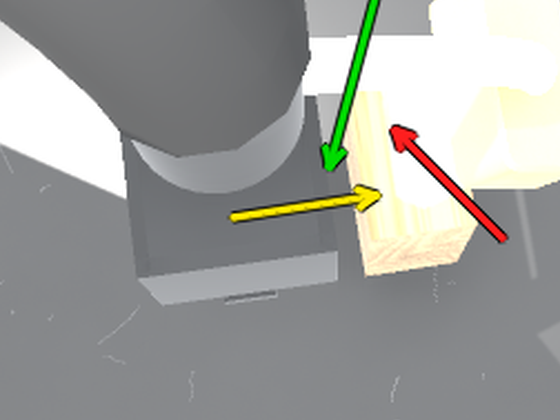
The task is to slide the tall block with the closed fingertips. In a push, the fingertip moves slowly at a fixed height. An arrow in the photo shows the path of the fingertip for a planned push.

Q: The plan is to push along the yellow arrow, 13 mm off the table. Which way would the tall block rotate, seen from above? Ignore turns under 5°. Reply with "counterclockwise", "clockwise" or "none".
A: none

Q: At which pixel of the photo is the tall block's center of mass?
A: (404, 176)

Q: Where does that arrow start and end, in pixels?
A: From (233, 217) to (376, 195)
